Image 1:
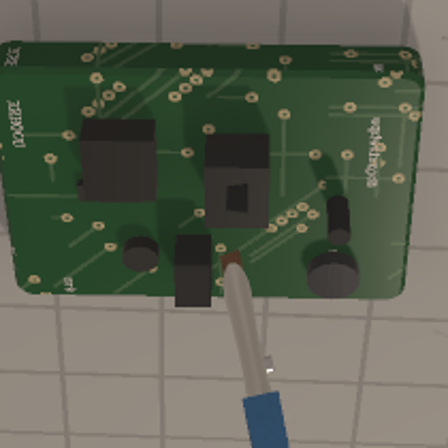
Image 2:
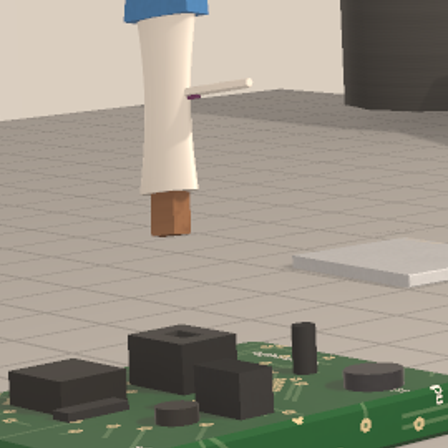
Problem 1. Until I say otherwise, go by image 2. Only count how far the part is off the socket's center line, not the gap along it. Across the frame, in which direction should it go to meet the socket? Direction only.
right
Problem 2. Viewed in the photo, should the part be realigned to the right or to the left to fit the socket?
Right
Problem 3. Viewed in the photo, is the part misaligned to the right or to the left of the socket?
Left
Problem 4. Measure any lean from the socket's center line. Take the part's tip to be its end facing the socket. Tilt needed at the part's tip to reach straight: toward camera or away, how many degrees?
Away, 13°
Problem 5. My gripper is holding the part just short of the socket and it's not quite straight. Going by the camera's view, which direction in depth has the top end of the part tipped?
Away from the camera
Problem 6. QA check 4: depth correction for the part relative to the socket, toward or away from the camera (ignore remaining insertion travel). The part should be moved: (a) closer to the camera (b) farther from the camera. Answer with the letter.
a
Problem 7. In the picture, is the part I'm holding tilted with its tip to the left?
Yes
